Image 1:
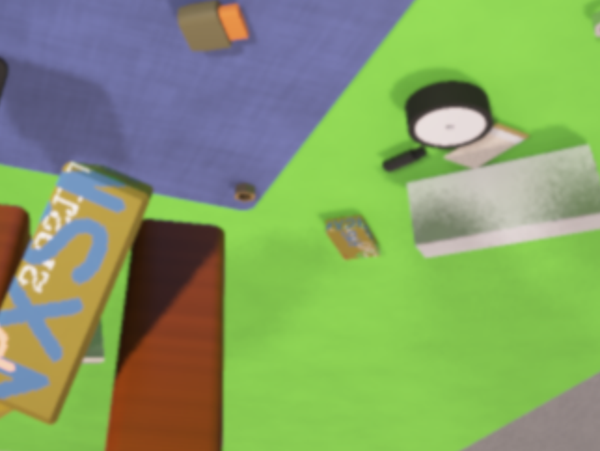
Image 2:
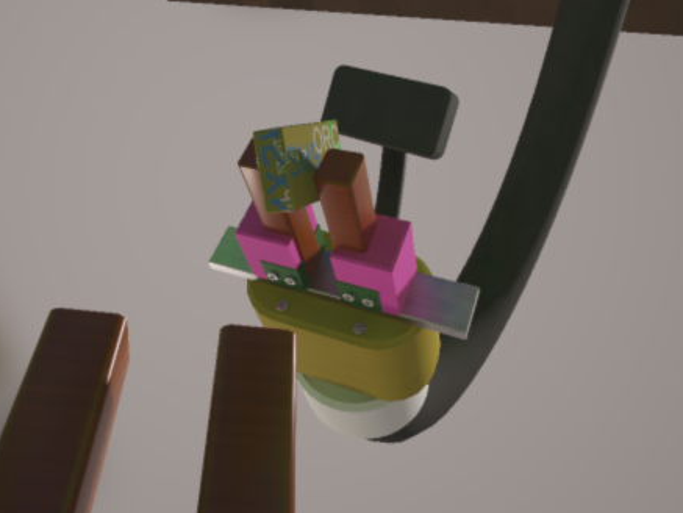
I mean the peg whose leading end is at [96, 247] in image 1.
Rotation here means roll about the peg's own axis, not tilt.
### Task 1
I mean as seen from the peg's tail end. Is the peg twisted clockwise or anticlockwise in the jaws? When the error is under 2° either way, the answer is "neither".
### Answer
Clockwise
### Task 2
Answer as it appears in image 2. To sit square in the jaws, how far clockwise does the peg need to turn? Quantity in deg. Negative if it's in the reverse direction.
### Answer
17
